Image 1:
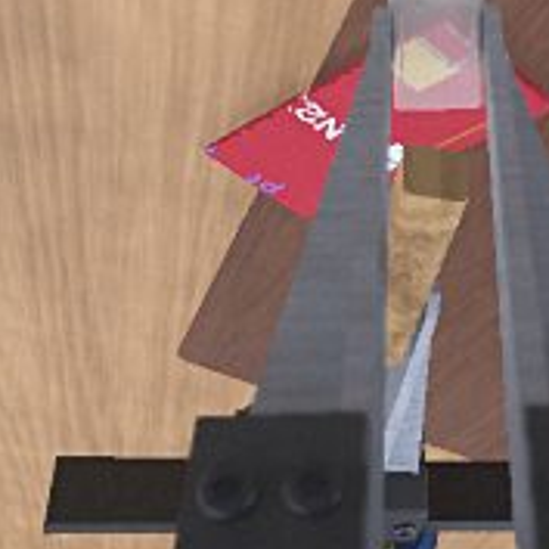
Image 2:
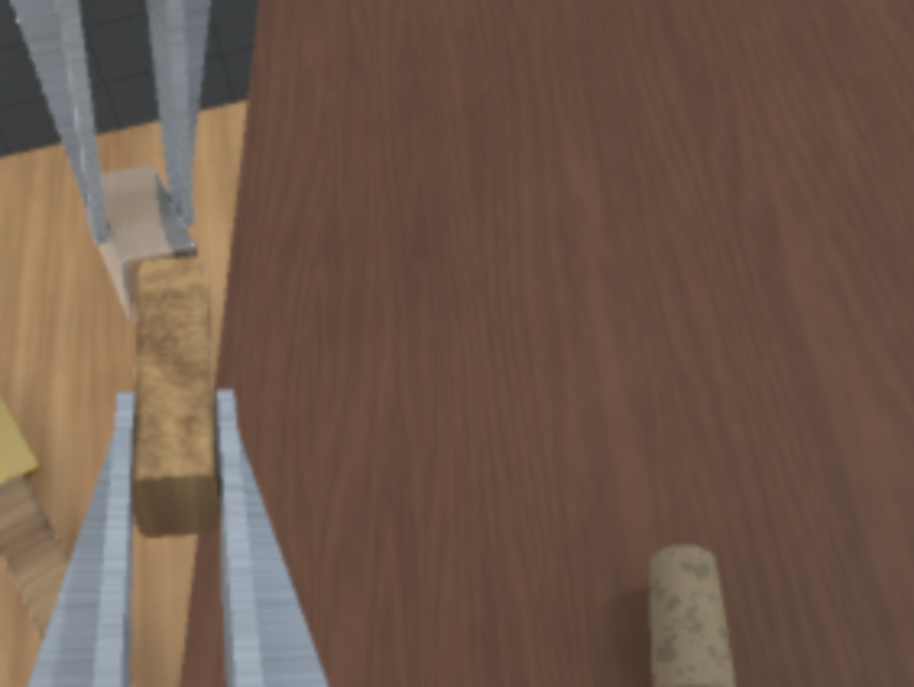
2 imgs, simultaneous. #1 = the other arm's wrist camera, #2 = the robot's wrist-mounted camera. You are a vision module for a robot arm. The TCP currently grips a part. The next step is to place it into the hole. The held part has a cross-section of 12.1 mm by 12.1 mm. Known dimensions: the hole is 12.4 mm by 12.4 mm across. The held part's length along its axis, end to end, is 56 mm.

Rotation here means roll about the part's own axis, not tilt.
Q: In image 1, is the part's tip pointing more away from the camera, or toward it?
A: Toward
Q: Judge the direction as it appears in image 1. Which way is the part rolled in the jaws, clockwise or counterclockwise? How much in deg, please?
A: Clockwise, 5°
